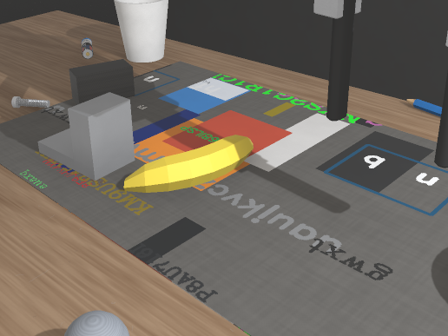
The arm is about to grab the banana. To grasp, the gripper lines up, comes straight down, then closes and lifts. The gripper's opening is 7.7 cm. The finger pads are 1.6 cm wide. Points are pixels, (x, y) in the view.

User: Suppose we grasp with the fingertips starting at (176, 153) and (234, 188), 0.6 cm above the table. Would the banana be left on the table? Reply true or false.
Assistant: false
